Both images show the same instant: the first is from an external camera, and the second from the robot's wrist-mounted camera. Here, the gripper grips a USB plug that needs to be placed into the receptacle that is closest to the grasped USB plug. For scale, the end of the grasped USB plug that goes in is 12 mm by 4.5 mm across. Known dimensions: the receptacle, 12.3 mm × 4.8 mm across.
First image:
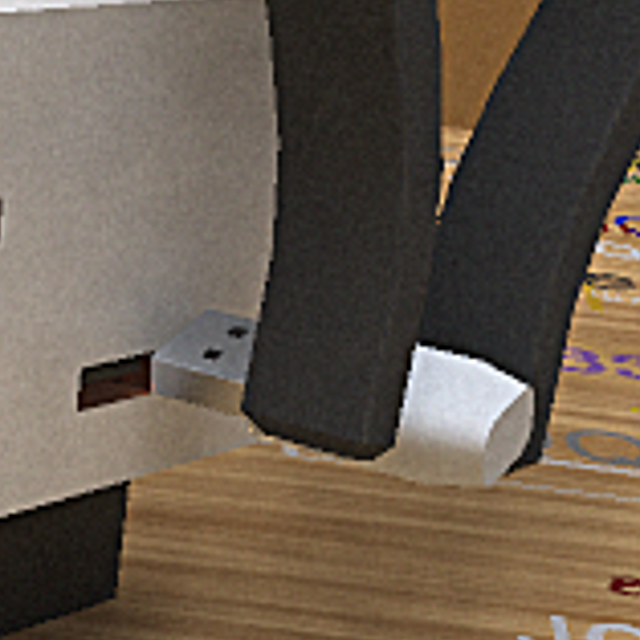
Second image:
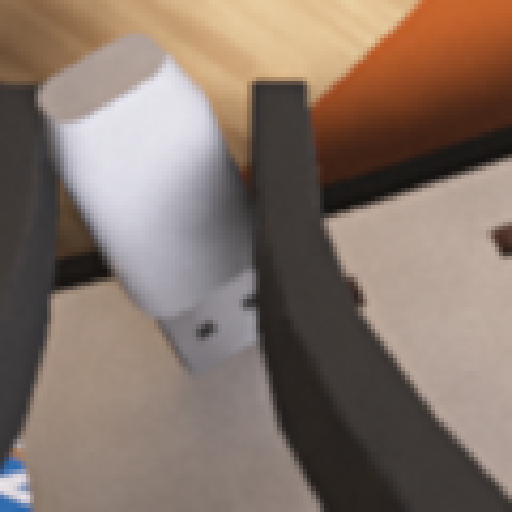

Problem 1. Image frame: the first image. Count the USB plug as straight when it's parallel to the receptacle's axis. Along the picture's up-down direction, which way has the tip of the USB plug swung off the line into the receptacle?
Downward

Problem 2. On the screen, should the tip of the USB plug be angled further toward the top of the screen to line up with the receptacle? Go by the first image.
Yes

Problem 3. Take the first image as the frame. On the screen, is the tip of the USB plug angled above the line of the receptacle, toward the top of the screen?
No

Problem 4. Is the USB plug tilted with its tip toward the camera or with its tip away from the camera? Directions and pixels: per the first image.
It's tilted 8° with its tip toward the camera.

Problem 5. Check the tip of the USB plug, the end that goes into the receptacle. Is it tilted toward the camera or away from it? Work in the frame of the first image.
Toward the camera

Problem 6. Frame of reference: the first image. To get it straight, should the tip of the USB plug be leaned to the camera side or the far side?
Lean it 8° to the far side.

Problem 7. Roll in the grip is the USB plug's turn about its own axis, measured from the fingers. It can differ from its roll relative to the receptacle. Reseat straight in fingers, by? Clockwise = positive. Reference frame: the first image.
+29°

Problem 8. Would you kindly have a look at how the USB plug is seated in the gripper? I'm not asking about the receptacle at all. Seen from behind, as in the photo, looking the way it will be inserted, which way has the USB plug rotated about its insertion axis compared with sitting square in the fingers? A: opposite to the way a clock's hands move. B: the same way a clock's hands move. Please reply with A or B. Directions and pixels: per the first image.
A

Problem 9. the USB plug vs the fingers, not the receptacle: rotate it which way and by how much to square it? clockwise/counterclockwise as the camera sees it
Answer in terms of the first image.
clockwise, 29°

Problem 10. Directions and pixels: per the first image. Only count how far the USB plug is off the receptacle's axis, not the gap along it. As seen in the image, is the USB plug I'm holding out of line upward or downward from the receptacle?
upward

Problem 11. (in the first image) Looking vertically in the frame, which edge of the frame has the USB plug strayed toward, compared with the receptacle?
The top edge

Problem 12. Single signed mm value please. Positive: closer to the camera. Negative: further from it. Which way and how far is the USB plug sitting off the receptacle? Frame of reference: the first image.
-6.3

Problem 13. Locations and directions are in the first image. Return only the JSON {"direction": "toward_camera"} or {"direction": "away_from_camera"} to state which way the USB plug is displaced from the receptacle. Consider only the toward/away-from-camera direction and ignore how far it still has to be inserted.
{"direction": "away_from_camera"}

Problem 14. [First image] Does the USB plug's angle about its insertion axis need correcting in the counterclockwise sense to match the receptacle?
No.
